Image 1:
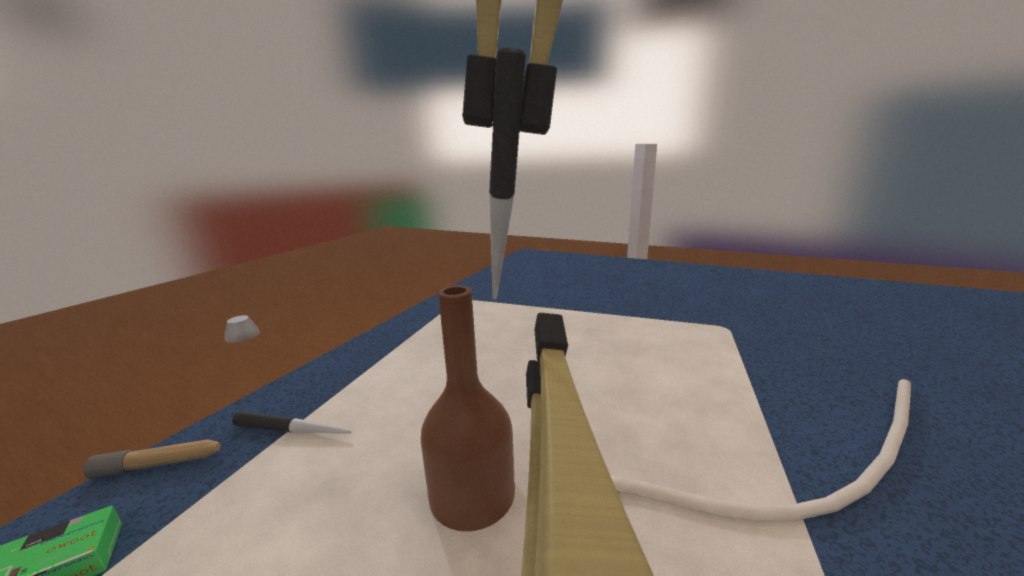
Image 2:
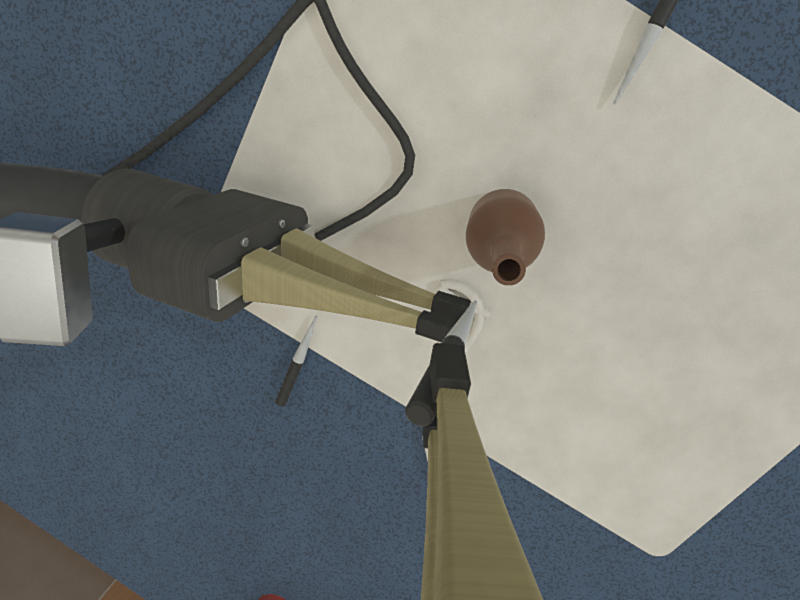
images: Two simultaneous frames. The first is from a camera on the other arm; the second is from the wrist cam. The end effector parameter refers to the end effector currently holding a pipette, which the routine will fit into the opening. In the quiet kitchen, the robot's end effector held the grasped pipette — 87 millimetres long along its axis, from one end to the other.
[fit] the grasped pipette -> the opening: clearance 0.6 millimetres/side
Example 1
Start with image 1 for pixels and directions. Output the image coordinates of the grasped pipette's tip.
(494, 297)
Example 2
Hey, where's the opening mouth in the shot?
(454, 290)
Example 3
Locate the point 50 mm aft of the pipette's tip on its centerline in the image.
(503, 172)
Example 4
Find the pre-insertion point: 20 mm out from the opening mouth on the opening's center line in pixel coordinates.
(450, 245)
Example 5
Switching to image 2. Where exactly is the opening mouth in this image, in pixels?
(508, 270)
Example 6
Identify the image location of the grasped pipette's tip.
(475, 301)
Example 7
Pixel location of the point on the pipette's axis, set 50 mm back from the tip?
(448, 355)
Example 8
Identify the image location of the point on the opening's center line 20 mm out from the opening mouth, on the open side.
(510, 283)
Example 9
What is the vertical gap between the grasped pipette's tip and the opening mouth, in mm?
0.3 mm
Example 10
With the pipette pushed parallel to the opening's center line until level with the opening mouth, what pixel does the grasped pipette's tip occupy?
(475, 301)
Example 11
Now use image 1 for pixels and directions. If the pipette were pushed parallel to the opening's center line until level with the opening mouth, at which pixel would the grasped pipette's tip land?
(494, 298)
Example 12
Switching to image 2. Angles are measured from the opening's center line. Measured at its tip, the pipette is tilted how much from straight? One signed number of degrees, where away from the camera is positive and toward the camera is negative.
-4°
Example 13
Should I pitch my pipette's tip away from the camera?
Yes.
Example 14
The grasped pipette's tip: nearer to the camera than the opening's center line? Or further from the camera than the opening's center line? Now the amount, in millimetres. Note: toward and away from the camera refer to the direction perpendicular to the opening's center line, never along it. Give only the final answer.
further, 14.6 mm
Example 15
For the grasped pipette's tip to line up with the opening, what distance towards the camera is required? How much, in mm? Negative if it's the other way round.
14.6
